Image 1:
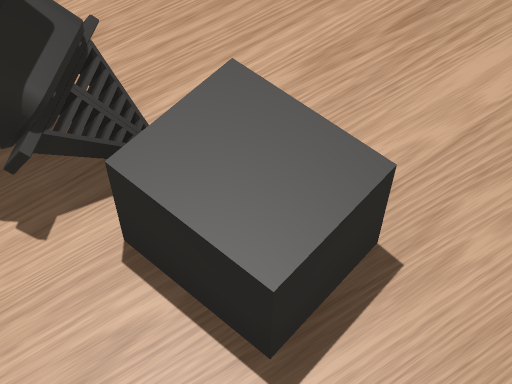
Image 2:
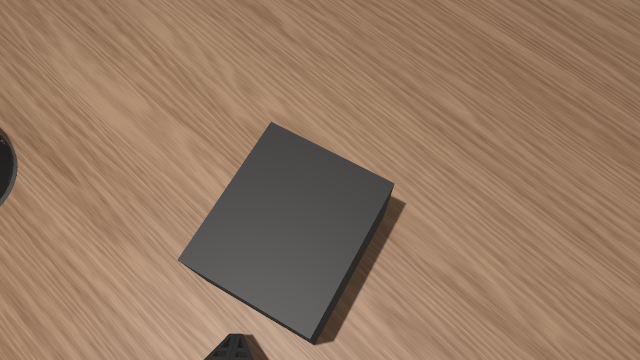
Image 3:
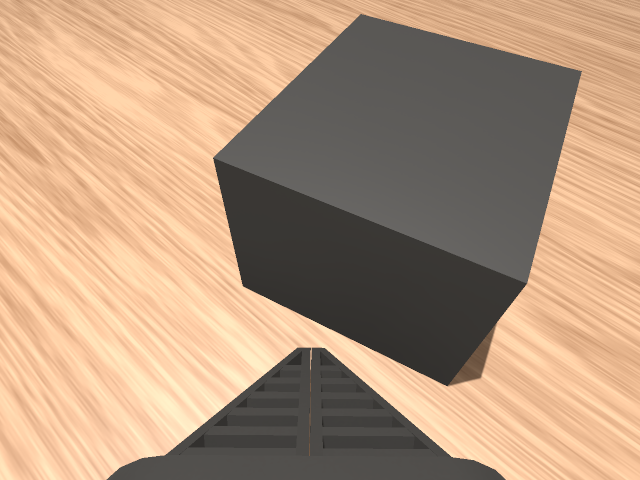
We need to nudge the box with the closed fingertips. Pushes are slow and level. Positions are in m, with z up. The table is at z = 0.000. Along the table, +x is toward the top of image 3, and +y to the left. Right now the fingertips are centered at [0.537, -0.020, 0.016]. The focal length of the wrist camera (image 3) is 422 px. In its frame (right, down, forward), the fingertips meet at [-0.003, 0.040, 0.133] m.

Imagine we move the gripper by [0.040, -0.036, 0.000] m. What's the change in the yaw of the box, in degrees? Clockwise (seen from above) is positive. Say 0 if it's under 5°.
-14

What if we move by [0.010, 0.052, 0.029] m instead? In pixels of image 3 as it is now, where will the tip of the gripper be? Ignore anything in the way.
[123, 290]

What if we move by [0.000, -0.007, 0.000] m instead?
[333, 367]

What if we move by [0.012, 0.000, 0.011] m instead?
[311, 314]
